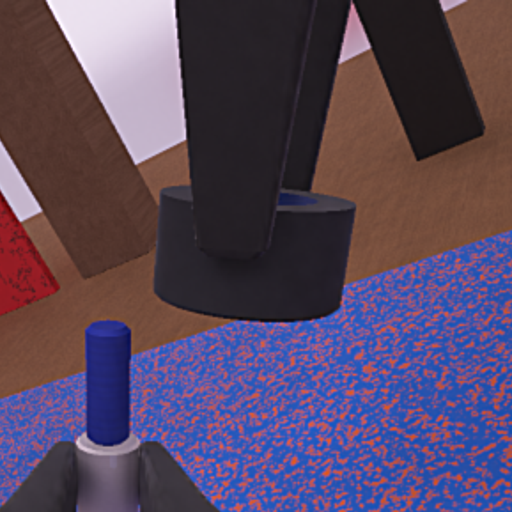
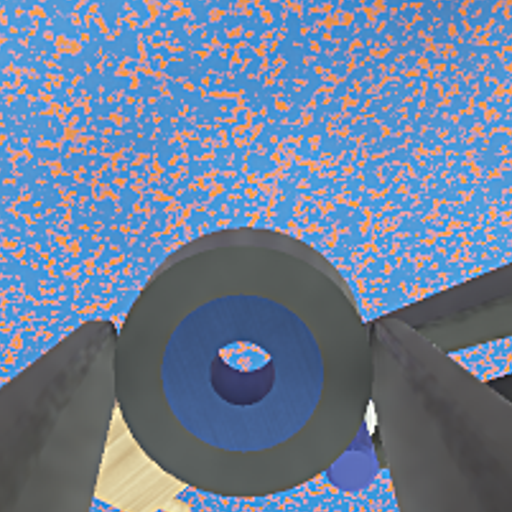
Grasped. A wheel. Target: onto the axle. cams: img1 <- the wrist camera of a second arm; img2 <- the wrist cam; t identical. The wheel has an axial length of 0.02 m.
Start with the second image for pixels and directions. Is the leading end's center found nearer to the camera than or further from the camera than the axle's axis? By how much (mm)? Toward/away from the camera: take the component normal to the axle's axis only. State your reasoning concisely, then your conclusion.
The second image: leading end at (246, 342), axle at (352, 469)
The first image: leading end at (245, 298), axle at (108, 325)
Let g be the gap along the axis, d the offset away from the second image's camera, and s the offset to the right in the second image
s ≈ -14.1 mm
In the second image it looks -23.2 mm out along the axis: 0.38 g + 0.92 d + 0.08 s = -23.2
In the first image it looks 5.3 mm out along the axis: 0.96 g + 0.06 d - 0.27 s = 5.3
Solving: g = 3.1 mm, d = -25.3 mm
Answer: Nearer, 25.3 mm
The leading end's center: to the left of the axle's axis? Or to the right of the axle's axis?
Left
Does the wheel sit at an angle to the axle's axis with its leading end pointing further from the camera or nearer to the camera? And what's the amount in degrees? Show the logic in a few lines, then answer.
Leading end at (246, 342)
10 mm back along its center line: (244, 357)
If it were straight, that would be at (246, 360)
The difference has a component of 3.0 px nearer to the camera
At about 6.34 px/mm, that's 3.0 / 6.34 = 0.5 mm
Its back end leans asin(0.5 / 10) = 3° that way, so its leading end points further from the camera
Answer: Further, 3 degrees
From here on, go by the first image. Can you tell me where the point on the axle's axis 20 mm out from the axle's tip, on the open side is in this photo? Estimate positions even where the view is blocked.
(108, 220)
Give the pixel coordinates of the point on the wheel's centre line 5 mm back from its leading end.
(247, 273)
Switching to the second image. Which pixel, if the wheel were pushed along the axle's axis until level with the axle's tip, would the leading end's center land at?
(246, 337)
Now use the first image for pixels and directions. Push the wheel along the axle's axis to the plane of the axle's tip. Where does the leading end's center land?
(244, 313)
